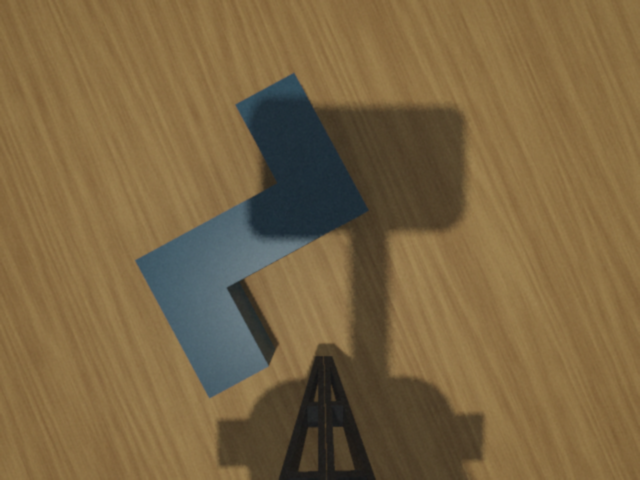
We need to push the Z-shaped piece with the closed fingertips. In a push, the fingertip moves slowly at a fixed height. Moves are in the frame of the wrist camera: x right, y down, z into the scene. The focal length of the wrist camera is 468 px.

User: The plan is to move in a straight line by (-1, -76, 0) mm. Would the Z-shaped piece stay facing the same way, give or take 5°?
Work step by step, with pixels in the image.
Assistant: The push goes from (323, 362) to (320, 160).
In the image, it goes mostly up.
The center of mass is at (256, 235).
The push's line passes right of the center of mass.
Pushing up, right of the center of mass, turns it counterclockwise.
Answer: No.

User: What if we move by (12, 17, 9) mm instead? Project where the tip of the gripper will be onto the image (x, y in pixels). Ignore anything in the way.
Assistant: (354, 398)

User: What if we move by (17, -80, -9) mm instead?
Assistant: (371, 144)
